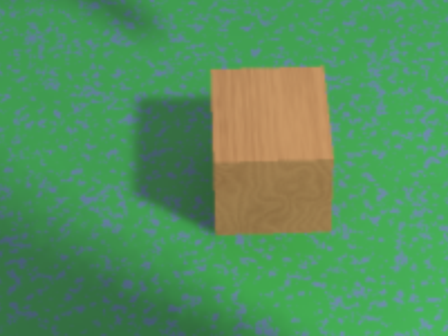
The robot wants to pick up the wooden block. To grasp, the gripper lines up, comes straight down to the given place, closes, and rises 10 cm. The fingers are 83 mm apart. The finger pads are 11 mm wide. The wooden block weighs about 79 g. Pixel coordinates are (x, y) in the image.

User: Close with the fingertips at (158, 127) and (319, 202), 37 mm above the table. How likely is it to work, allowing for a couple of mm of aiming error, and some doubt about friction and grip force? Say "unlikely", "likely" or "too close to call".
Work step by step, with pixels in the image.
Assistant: Way in: clear.
The fingers overlap it by 6 mm from their tips.
They meet a corner or a slope.
That's too steep for friction to hold.
Answer: unlikely
